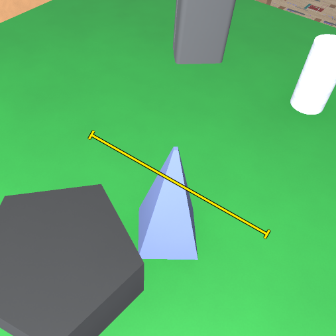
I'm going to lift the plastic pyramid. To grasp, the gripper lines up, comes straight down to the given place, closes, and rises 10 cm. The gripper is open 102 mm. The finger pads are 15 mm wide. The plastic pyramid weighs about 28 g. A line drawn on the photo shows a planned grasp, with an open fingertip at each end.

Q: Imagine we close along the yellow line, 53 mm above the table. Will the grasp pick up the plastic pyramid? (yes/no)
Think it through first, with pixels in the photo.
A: Open fingertips: [91, 134] and [267, 234]
Way in: clear.
The fingers overlap it by 22 mm from their tips.
Width at the pads: 15 mm
Once gripped, the pads press on it about 15° from head-on.
Weight: about 28 g
Center of mass: [168, 214], 0 mm horizontally from the middle of where it's gripped
The pads can hold that.
Answer: yes
